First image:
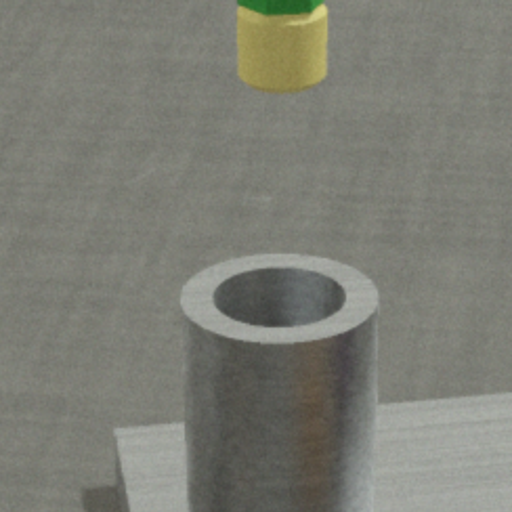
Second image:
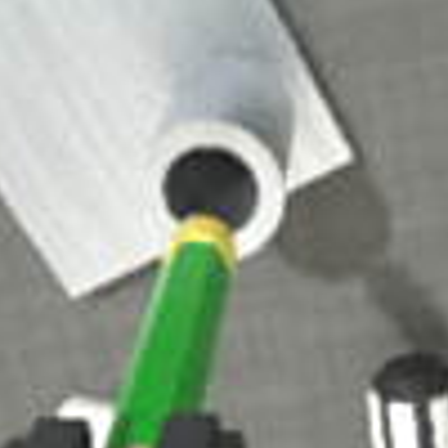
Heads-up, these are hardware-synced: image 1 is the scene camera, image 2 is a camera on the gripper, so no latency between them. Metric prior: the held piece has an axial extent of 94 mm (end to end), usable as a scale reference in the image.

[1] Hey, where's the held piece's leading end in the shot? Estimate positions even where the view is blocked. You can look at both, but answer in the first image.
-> (282, 80)

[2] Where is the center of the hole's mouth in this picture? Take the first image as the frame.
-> (279, 296)

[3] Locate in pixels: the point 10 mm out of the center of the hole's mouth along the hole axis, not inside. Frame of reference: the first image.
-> (278, 223)

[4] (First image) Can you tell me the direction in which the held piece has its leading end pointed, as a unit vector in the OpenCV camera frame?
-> [0.02, 0.84, 0.54]

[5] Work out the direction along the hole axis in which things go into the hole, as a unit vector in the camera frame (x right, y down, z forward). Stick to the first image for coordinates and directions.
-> [0.02, 0.84, 0.54]

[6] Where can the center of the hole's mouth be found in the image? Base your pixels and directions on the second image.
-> (211, 192)

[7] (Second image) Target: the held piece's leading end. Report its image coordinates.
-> (203, 246)

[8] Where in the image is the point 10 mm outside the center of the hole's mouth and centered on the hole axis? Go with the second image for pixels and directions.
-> (205, 212)

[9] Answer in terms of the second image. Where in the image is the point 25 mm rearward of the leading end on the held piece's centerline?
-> (185, 310)

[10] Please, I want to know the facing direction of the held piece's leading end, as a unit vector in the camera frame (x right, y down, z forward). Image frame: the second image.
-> [-0.03, -0.51, 0.86]

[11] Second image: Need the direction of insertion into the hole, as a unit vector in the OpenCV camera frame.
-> [-0.03, -0.51, 0.86]

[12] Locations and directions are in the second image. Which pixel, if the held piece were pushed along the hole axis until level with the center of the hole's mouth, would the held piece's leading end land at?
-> (219, 187)

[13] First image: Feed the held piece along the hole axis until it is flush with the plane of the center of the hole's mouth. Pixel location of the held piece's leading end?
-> (283, 303)

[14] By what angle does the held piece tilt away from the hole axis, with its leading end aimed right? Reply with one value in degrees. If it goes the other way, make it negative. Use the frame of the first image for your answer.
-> 0

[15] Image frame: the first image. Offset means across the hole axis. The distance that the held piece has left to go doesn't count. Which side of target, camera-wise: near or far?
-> Near.

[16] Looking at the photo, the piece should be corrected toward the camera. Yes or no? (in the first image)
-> No

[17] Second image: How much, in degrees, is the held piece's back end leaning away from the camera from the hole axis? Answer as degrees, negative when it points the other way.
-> 0
